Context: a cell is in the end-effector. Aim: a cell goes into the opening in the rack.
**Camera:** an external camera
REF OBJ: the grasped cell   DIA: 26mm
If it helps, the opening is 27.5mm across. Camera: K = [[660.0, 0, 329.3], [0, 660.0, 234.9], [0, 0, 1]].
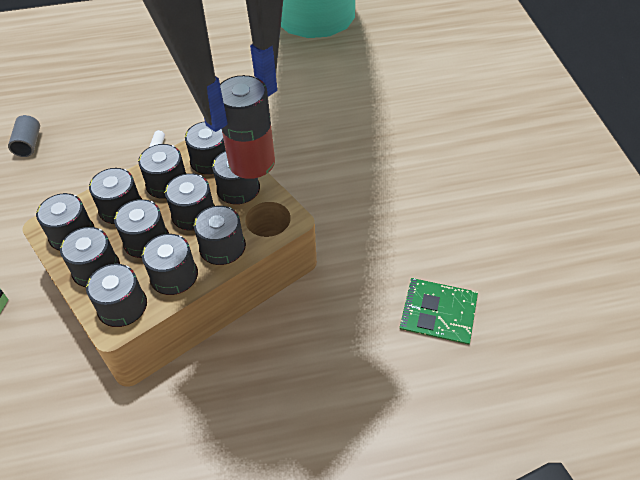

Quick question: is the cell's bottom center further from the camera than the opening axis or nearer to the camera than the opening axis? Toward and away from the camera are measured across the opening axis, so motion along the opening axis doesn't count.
further

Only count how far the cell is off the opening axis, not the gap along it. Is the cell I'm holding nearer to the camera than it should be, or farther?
It's farther than it should be.

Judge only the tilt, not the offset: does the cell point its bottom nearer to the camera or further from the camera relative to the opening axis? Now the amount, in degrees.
0.0 degrees
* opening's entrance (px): [267, 218]
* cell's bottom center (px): [251, 162]
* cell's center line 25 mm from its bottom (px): [246, 128]
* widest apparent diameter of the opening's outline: 45 px
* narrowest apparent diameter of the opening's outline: 35 px
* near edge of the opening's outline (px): [270, 236]
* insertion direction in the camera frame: [0.02, 0.62, 0.79]
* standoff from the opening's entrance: 44 mm
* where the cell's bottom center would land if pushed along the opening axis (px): [259, 212]
